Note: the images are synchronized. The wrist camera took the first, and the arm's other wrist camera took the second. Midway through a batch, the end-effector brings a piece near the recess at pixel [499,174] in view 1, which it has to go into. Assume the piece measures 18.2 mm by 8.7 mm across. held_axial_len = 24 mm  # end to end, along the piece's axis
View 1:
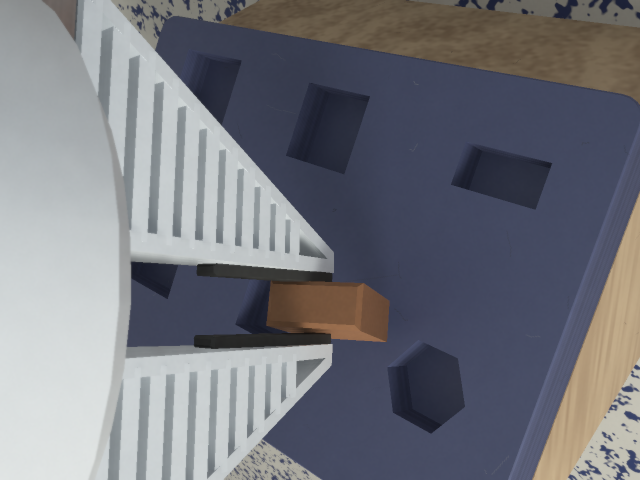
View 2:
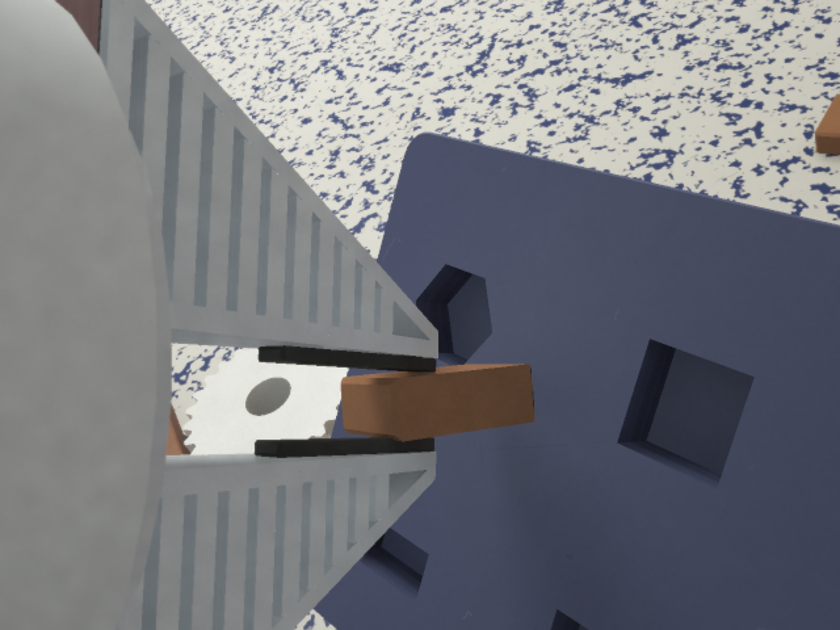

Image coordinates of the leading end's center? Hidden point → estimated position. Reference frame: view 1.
x=347, y=319
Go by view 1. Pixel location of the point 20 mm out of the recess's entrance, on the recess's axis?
x=457, y=152
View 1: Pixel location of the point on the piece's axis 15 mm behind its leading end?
x=327, y=310
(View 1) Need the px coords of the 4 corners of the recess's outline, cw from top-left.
x=465, y=141, x=552, y=163, x=535, y=209, x=450, y=184
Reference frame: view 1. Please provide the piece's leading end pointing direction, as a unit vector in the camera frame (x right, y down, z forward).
[0.30, 0.23, 0.92]
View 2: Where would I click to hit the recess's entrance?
x=386, y=553
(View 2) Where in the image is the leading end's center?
x=502, y=391
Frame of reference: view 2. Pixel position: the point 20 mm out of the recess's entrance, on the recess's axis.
x=302, y=568
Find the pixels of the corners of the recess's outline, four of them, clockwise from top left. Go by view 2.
x=360, y=507, x=429, y=554, x=415, y=602, x=348, y=552
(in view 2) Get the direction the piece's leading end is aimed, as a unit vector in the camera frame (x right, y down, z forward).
[0.87, -0.06, 0.50]
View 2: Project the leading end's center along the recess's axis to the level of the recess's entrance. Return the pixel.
x=524, y=391
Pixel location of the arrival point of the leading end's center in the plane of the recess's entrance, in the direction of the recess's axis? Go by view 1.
x=362, y=320
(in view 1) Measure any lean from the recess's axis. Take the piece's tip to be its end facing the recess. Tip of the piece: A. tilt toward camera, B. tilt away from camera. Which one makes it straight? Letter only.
A
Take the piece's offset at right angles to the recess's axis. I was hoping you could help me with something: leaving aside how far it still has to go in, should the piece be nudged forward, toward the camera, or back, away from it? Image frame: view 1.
forward
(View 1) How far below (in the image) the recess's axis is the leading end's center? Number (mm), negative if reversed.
36.6
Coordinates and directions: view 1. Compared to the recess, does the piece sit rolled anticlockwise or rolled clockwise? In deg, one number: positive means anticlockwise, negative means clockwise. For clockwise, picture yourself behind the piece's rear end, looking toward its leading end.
20
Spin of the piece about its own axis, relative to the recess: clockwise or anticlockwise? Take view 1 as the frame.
anticlockwise
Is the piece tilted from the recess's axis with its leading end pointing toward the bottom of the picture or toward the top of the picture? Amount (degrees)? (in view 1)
10° down
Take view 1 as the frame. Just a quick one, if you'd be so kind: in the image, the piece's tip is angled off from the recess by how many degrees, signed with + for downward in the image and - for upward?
+10°
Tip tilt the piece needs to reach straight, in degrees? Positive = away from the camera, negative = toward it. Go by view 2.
+18°
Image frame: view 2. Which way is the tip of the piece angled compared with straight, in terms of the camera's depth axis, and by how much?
Toward the camera, 18°
